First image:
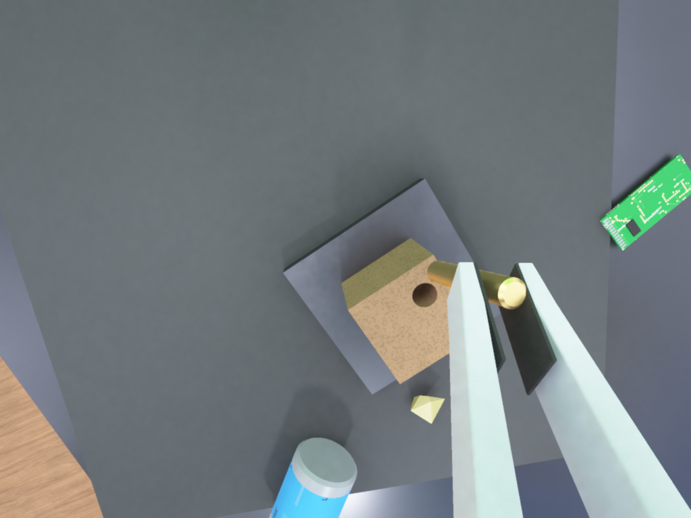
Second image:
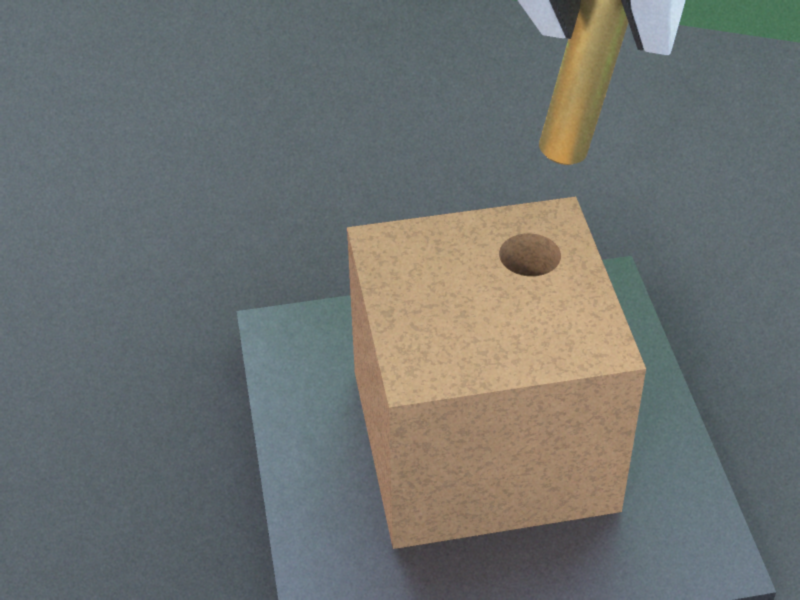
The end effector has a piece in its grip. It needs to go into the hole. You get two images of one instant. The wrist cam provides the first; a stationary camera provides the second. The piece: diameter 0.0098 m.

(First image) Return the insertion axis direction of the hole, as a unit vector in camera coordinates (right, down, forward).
[-0.08, -0.23, 0.97]
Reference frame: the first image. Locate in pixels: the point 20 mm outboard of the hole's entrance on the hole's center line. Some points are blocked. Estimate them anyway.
(437, 309)
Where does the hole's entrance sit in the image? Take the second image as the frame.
(530, 254)
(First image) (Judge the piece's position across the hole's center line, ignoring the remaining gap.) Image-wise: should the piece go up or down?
Down
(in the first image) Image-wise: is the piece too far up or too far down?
Too far up
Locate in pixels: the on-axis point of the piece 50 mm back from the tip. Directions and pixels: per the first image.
(507, 291)
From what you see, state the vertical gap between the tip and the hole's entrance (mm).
14.2 mm
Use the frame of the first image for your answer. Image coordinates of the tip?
(436, 271)
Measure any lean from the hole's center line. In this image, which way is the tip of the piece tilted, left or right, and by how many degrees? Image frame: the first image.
Left, 8 degrees
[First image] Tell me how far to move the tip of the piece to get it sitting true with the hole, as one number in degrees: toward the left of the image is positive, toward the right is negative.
-8°
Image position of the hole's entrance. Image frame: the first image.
(424, 295)
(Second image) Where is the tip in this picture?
(561, 153)
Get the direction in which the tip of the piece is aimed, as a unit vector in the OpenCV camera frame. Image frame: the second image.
[-0.16, 0.73, 0.66]
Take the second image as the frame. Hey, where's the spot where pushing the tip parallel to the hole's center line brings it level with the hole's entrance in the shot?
(556, 206)
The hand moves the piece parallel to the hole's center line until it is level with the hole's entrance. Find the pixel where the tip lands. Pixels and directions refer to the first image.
(427, 263)
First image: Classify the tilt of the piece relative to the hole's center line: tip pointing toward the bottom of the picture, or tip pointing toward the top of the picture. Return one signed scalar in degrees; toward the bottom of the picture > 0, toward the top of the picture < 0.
7
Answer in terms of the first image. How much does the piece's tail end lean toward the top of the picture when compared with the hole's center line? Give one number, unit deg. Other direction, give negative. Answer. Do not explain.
7
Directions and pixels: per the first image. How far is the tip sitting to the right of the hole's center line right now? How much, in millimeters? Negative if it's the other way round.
0.4
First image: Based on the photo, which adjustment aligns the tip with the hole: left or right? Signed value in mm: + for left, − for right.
0.4
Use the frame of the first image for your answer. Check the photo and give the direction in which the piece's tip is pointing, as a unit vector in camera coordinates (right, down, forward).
[-0.22, -0.10, 0.97]
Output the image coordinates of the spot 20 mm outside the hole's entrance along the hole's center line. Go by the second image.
(535, 178)
